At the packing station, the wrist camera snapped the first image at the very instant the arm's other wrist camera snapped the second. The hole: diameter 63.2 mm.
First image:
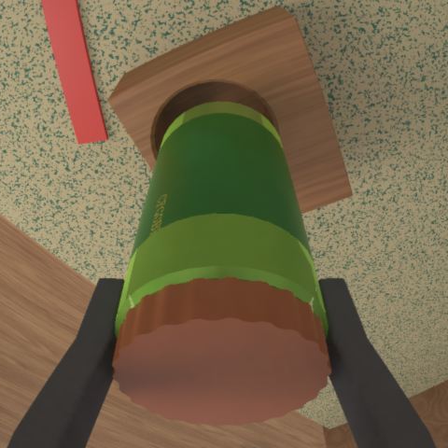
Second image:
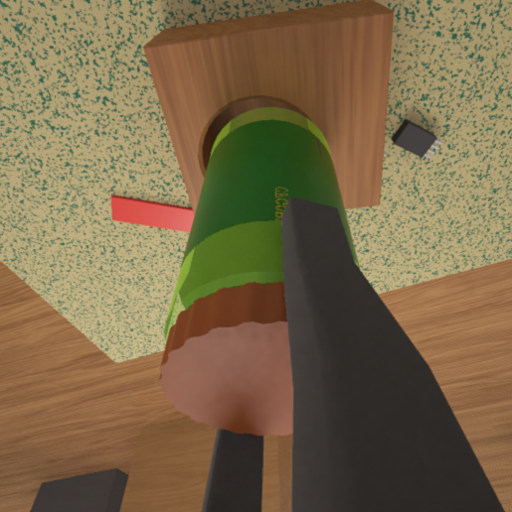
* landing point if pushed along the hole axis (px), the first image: [220, 148]
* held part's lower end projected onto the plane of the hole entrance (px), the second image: [270, 157]
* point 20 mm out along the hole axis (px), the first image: [216, 159]
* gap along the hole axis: 10 mm
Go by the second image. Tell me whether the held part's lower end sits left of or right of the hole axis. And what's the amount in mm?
right, 5 mm
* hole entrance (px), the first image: [215, 140]
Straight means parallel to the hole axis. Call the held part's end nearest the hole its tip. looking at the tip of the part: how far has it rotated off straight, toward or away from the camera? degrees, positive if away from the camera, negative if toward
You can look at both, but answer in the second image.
-2°
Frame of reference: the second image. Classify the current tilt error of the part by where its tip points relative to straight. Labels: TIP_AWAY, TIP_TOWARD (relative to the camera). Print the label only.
TIP_TOWARD
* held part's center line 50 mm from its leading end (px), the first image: [221, 216]
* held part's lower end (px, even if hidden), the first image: [221, 157]
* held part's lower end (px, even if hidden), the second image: [270, 165]
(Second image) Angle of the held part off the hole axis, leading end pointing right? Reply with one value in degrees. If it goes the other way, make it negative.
1
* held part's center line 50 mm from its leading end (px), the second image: [270, 223]
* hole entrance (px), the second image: [260, 159]
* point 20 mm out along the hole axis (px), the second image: [260, 177]
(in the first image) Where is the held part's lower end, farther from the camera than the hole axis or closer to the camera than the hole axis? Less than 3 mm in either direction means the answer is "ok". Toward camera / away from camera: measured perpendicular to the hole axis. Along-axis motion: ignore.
farther
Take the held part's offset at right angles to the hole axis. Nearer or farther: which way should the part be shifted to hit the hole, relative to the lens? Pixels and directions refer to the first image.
Nearer
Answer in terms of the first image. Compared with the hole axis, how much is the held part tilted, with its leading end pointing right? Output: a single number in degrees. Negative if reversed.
2
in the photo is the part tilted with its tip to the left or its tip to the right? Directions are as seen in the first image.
right
